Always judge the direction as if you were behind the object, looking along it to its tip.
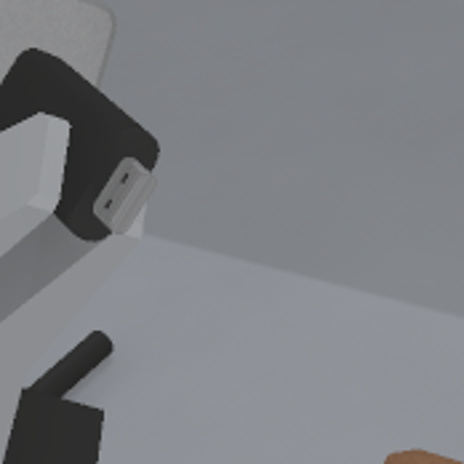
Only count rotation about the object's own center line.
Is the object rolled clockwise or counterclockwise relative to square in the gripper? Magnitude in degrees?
Counterclockwise, 12°
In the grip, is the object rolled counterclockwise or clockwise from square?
Counterclockwise
